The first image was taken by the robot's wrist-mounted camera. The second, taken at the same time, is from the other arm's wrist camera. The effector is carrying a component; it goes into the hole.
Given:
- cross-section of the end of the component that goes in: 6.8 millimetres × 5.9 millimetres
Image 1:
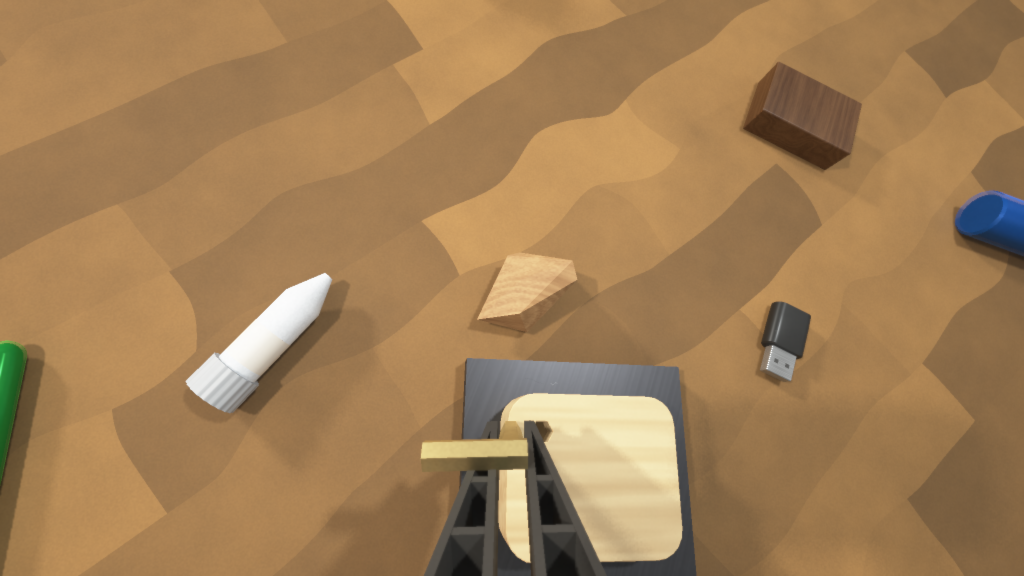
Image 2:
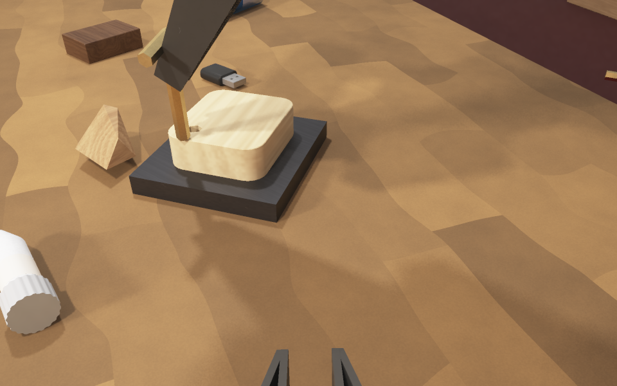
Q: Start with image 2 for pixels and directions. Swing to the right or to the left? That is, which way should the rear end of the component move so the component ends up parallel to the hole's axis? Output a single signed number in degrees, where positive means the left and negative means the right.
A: -1
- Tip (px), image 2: [183, 137]
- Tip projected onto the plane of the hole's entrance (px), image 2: [183, 138]
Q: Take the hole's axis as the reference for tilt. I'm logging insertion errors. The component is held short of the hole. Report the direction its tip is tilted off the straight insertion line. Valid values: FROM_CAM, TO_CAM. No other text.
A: FROM_CAM
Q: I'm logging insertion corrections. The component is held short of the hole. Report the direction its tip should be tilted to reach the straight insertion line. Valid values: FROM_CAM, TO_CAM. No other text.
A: TO_CAM
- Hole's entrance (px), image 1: [542, 431]
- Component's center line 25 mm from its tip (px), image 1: [511, 438]
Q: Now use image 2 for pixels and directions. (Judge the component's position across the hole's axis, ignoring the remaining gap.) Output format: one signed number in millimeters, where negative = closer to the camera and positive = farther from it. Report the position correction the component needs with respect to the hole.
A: 8.9
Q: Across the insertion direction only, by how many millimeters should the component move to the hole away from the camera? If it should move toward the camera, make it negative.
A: +8.9 mm
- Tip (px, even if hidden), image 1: [510, 430]
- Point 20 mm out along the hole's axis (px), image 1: [557, 433]
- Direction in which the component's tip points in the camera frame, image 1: [0.00, 0.21, 0.98]
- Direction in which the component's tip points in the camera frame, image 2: [-0.03, 0.70, 0.71]
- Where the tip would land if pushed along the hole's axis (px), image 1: [510, 430]
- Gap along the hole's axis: 0.6 mm
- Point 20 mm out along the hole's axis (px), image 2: [189, 91]
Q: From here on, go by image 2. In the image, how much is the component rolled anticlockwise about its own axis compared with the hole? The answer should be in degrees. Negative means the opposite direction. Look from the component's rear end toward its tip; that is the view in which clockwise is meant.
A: 3
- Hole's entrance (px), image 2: [194, 128]
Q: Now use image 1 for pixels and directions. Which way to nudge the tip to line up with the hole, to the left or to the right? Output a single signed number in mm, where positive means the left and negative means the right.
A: -10.6
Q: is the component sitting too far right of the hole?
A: no
